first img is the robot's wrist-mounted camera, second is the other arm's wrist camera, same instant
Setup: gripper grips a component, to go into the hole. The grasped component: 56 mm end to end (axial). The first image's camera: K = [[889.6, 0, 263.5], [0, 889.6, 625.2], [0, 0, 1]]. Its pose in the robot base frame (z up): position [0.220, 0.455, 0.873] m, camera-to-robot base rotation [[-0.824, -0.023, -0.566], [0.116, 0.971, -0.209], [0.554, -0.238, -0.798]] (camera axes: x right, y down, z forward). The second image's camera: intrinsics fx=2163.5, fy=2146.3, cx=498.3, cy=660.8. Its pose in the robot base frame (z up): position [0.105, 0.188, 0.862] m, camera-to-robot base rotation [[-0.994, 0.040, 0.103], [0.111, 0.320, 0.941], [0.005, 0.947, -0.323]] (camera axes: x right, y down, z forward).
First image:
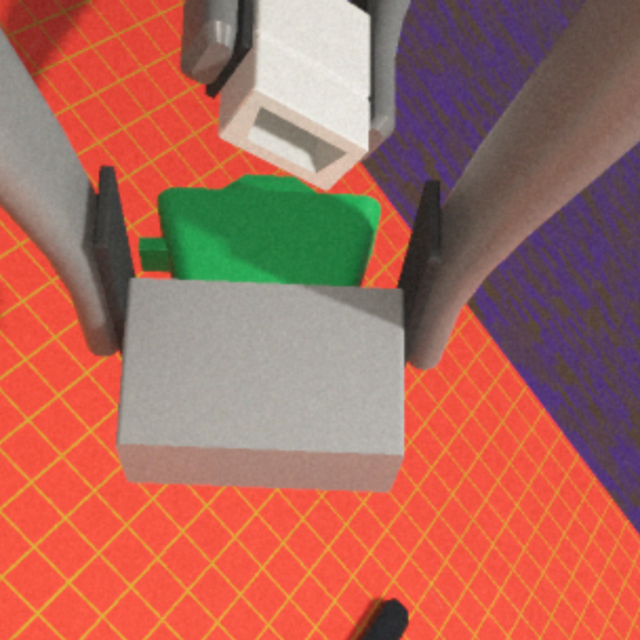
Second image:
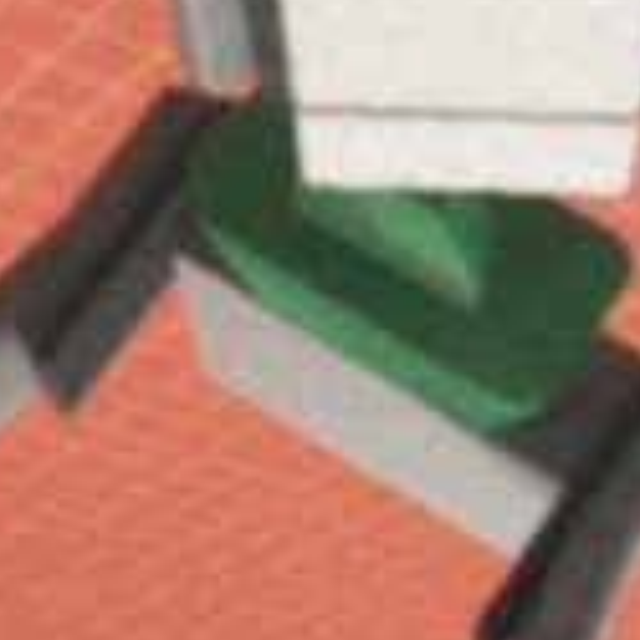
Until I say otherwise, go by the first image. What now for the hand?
Turn the component 31.2° clockwise, as seen from its back end. Move the component 4.1 mm to the right and 2.6 mm further from the camera. Then push it straight in.
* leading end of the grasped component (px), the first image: [270, 182]
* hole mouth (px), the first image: [293, 143]
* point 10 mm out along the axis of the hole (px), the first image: [292, 190]
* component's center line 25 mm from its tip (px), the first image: [265, 305]
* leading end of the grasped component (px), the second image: [407, 173]
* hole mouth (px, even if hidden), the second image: [467, 111]
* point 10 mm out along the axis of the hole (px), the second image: [465, 172]
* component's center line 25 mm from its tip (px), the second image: [411, 299]
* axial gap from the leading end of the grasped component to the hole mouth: 10.6 mm
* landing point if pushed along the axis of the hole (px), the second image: [405, 109]
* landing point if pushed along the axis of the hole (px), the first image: [271, 132]
